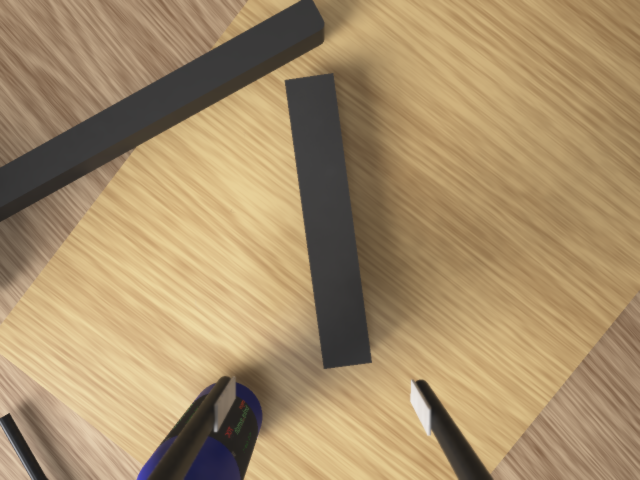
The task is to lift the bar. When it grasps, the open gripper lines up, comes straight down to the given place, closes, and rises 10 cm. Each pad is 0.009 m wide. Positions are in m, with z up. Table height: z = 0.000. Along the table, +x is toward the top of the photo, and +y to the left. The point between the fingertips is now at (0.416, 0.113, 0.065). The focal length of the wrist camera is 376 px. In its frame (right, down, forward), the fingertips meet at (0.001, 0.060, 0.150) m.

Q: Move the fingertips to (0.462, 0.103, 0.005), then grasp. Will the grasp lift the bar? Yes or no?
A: Yes
